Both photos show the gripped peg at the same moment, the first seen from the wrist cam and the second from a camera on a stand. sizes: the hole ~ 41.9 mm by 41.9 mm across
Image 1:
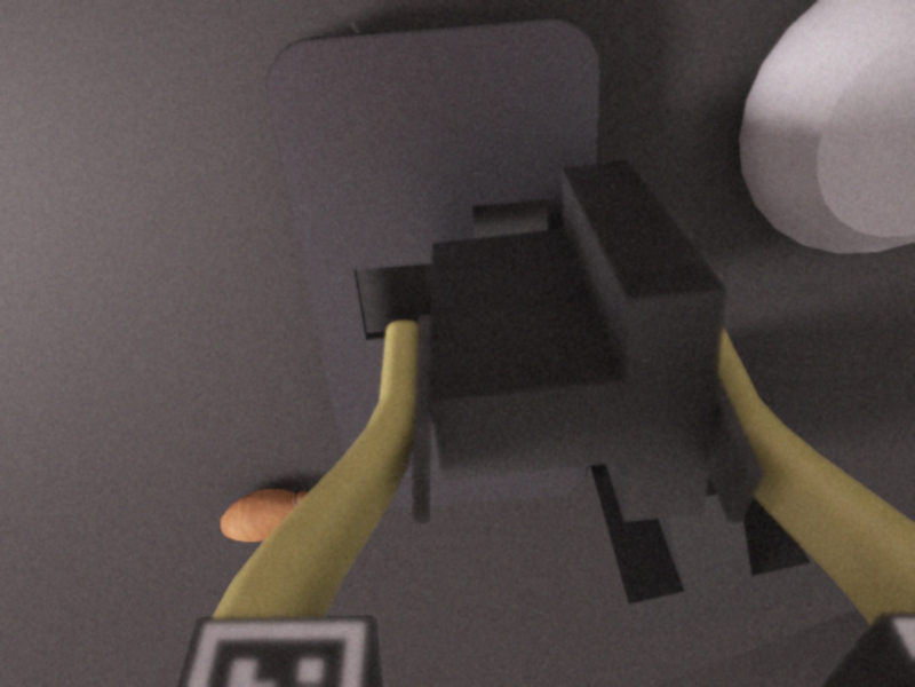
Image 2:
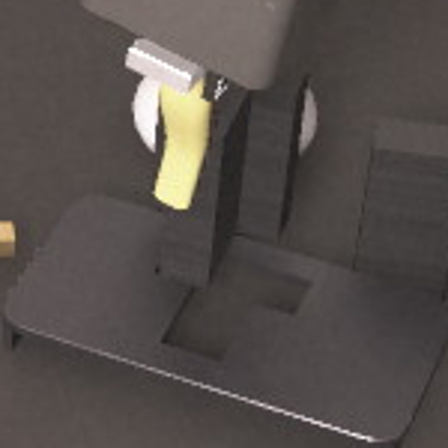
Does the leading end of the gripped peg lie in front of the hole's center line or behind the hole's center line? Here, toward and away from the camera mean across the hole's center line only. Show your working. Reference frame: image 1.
Image 1: leading end at [530, 264], hole at [454, 298]
Image 2: leading end at [205, 240], hole at [217, 305]
Let g be the gap along the axis, d the offset away from image 1's camera, and s the offset to the right in image 1
s ≈ 16.9 mm
In image 1 it looks -6.2 mm out along the axis: 0.47 g + 0.88 d - 0.1 s = -6.2
In image 2 it looks 17.8 mm out along the axis: 0.74 g - 0.14 d + 0.65 s = 17.8
Solving: g = 7.5 mm, d = -9.1 mm
Answer: in front
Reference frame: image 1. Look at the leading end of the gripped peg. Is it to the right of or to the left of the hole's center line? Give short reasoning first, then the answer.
Leading end at [530, 264], hole at [454, 298]
Gap along the axis ≈ 7.4 mm
Pushed straight in, it lands at [526, 249]
Its miss has a component of 78.2 px to the right
Scale that way ≈ 4.64 px/mm
Offset = 78.2 / 4.64 = 16.9 mm
Answer: right
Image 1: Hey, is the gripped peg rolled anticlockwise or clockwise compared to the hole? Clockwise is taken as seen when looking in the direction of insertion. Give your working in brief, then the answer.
Across its leading end, its midline runs from [436, 275] to [625, 253]
Matched to the hole, that would run from [436, 271] to [625, 256]
So it's rolled about 2° anticlockwise
Answer: anticlockwise
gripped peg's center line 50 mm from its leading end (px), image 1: [571, 416]
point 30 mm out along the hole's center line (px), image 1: [457, 375]
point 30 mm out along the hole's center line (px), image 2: [226, 222]
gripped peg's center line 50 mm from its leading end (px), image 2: [219, 98]
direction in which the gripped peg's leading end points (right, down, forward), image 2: [-0.04, 0.75, 0.66]
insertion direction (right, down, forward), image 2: [-0.04, 0.75, 0.66]
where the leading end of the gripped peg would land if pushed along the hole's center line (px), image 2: [203, 259]
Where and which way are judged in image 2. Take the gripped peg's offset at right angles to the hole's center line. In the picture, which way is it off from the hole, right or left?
left
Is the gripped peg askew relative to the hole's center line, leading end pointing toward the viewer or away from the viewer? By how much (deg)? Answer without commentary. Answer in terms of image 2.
0°
